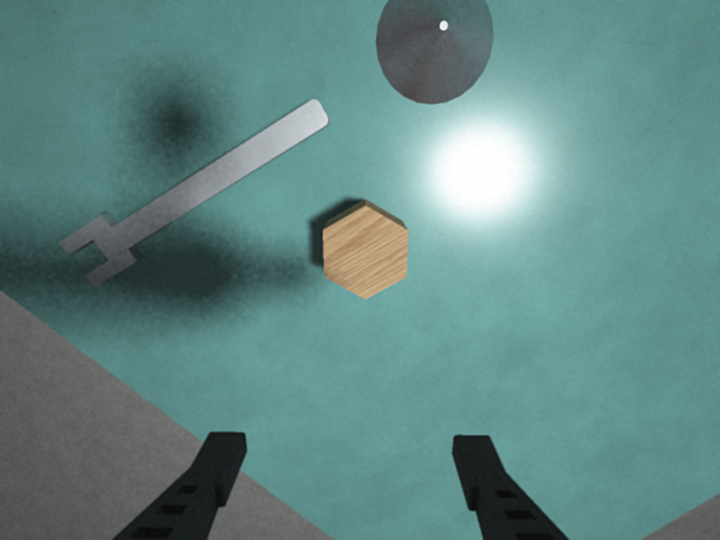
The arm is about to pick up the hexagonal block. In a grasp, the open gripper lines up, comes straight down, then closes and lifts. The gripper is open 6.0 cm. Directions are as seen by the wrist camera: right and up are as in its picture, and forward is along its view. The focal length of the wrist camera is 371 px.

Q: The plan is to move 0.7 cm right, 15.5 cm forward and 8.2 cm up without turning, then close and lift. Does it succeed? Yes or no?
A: Yes

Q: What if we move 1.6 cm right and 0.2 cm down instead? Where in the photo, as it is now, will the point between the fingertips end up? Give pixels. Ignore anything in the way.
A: (405, 450)

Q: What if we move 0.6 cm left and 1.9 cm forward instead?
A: (333, 417)

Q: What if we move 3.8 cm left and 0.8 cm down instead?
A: (218, 468)
